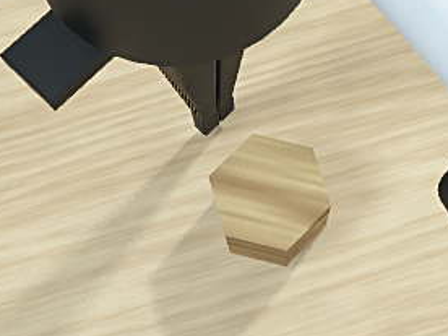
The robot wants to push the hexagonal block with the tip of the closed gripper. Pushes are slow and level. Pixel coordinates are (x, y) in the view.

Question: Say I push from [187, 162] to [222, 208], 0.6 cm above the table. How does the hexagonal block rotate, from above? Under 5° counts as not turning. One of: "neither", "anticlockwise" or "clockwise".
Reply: anticlockwise

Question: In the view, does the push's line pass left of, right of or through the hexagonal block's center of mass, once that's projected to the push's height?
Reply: Left of it

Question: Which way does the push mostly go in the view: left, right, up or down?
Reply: down
